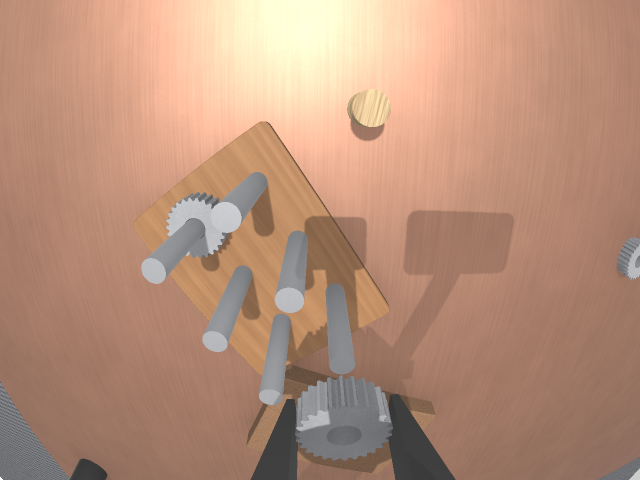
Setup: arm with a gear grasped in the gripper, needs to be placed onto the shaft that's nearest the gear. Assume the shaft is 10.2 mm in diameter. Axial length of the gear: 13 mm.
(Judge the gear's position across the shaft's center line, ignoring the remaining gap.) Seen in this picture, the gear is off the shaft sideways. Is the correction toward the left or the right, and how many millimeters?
Toward the right, 2 mm

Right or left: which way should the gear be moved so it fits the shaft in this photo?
right
